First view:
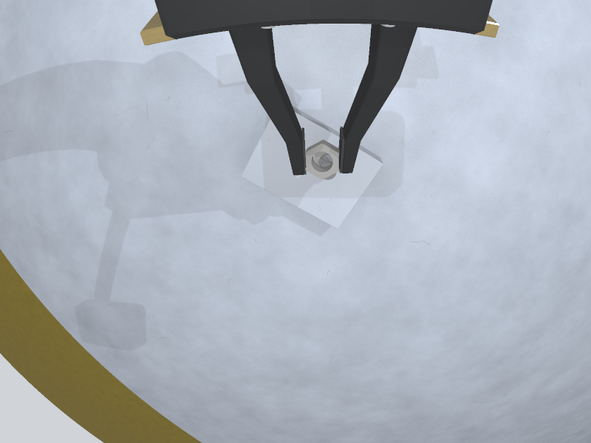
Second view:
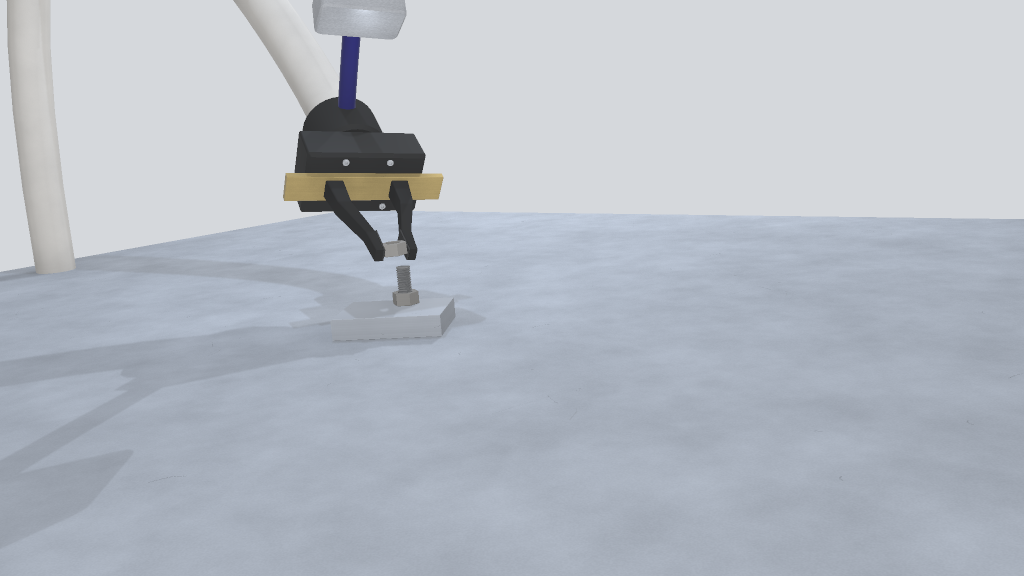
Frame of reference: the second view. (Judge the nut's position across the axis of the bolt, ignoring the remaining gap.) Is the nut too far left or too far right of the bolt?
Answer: left

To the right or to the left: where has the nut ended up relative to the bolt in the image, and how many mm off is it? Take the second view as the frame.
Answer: To the left, 4.9 mm

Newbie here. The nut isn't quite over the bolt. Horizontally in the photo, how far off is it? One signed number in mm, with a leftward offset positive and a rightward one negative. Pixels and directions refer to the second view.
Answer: +4.9 mm

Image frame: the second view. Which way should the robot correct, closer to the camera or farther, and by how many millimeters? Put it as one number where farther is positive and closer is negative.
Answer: -9.3 mm

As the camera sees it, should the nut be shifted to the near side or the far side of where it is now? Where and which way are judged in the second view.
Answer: the near side
